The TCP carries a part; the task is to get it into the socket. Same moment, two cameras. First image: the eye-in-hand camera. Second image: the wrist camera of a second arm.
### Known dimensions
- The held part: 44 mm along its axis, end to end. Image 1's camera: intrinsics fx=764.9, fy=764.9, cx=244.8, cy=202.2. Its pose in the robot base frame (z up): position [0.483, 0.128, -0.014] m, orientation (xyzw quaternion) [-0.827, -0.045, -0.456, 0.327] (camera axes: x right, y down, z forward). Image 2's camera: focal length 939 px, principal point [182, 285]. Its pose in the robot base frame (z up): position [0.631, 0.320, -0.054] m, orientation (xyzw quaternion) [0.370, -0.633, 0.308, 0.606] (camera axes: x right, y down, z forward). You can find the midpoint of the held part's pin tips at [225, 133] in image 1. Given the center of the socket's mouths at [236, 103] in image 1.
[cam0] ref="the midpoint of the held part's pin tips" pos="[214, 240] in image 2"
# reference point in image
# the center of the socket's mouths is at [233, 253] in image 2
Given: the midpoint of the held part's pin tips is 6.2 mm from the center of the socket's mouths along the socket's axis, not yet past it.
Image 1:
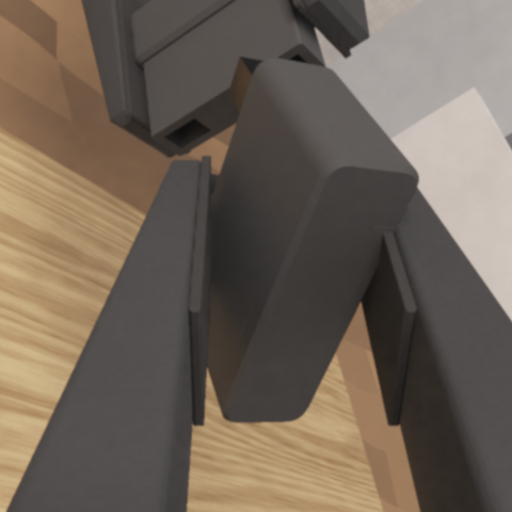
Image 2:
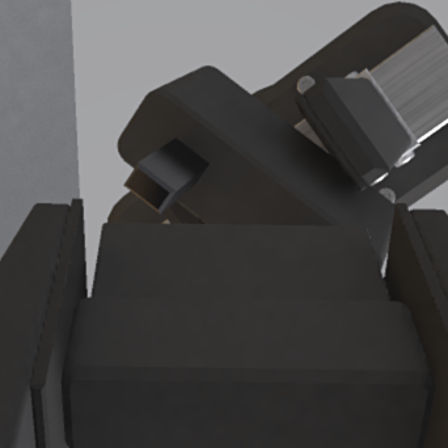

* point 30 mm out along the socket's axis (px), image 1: [265, 252]
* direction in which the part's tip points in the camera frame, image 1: [-0.27, -0.57, 0.77]
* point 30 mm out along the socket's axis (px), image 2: [225, 152]
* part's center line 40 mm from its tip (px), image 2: [278, 169]
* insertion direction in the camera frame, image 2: [-0.01, 0.54, -0.84]
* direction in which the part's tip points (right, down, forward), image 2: [-0.30, 0.34, -0.89]
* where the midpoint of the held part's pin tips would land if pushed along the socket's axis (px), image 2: [215, 264]
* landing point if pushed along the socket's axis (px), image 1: [220, 105]
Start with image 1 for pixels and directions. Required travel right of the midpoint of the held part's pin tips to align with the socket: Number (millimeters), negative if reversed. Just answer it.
+3
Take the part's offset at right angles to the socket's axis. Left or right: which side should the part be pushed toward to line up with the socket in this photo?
right
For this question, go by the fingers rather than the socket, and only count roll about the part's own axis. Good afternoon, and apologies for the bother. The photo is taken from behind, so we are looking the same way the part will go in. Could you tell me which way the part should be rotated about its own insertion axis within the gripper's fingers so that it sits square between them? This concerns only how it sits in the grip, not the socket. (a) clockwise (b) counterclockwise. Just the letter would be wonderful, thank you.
b
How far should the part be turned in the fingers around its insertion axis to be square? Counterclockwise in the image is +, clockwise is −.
17°
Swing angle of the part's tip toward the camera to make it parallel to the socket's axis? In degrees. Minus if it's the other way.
+19
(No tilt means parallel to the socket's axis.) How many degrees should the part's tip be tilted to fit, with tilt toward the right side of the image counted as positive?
10°
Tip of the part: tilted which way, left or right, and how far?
10° to the left
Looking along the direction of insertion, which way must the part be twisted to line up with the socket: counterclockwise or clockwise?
clockwise
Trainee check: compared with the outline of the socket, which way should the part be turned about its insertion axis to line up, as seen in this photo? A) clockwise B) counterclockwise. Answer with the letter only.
A
